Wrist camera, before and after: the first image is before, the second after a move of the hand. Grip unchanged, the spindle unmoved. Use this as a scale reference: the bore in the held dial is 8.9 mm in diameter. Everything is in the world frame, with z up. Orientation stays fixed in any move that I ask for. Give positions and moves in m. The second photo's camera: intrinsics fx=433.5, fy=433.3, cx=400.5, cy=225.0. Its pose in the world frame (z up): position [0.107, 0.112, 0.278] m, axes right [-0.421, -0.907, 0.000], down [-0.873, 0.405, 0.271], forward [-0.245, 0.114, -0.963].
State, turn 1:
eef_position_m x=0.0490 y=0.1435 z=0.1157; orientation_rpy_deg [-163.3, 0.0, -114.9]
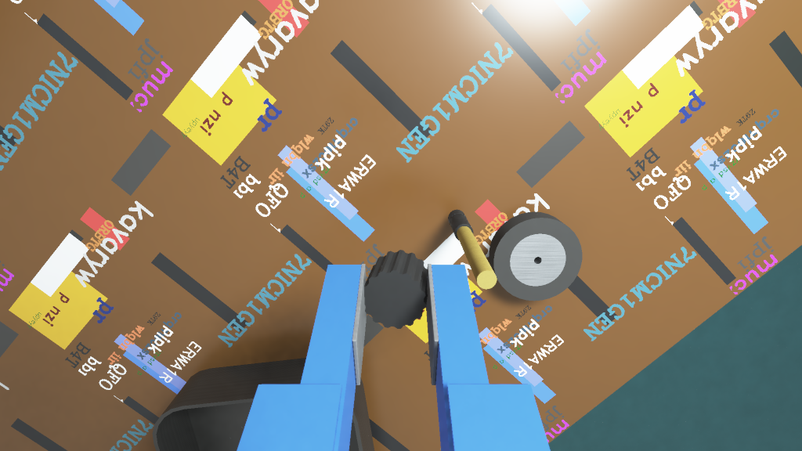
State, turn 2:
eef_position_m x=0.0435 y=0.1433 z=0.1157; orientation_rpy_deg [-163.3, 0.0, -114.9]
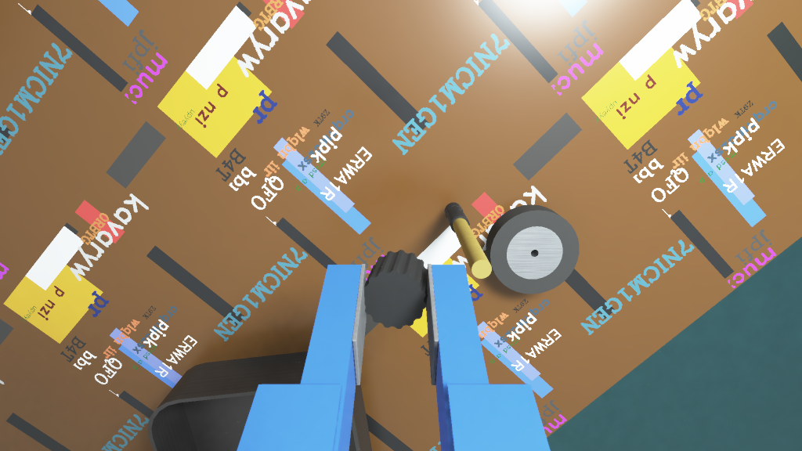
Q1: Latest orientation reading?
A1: [-163.3, 0.0, -114.9]
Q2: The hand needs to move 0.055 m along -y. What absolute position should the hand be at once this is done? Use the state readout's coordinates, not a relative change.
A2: x=0.0435 y=0.0883 z=0.1157
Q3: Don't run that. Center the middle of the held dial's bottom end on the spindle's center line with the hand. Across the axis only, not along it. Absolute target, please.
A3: x=0.0312 y=0.1109 z=0.1157
